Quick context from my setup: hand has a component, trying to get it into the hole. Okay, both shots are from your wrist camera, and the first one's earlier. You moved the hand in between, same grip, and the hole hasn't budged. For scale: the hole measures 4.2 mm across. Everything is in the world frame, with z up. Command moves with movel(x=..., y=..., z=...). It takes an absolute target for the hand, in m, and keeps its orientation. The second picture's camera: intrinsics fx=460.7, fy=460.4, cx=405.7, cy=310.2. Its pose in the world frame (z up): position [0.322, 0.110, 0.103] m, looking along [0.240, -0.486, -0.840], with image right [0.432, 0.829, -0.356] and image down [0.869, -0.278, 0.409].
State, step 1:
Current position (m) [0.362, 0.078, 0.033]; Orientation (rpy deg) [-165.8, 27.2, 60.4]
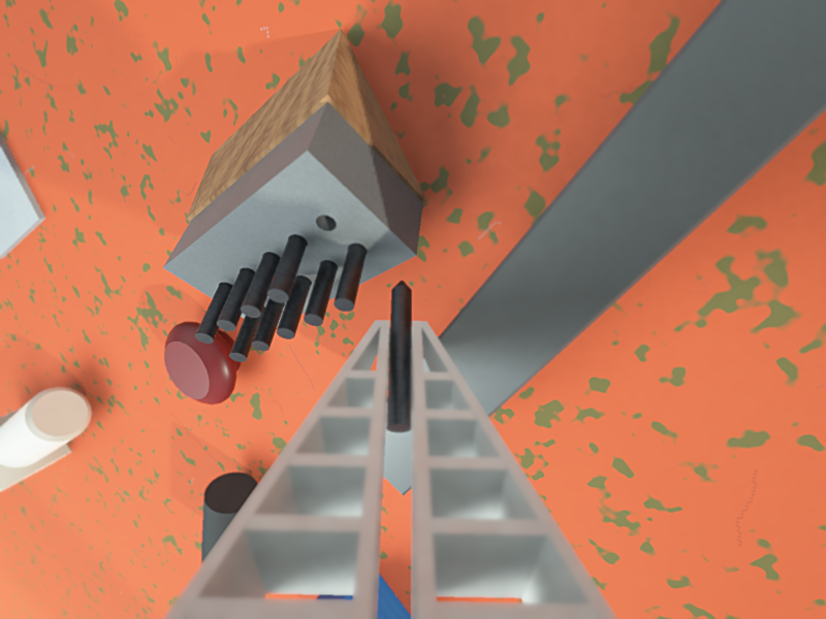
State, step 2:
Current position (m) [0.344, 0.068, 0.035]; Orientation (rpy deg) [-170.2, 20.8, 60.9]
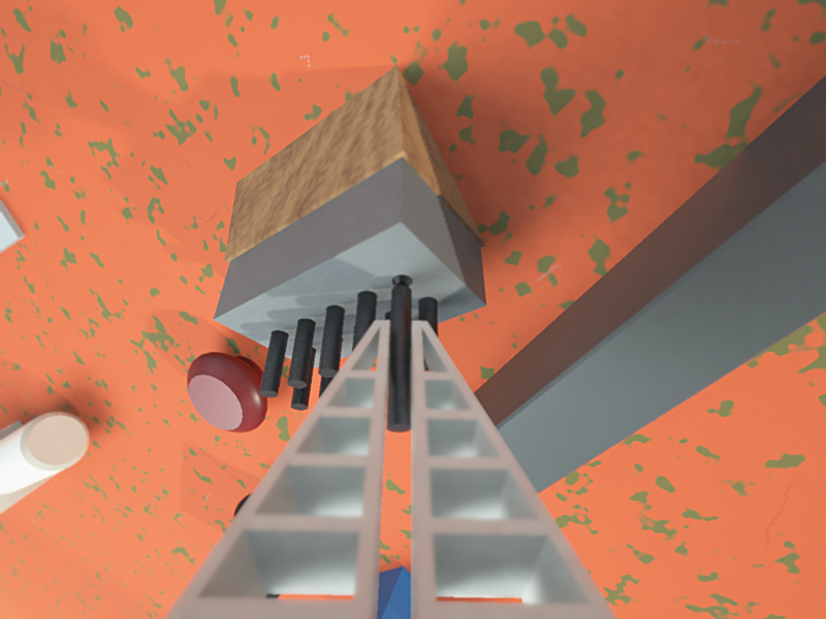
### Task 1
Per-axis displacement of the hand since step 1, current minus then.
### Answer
[-0.018, -0.010, 0.002]
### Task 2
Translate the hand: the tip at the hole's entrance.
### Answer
movel(x=0.344, y=0.068, z=0.035)
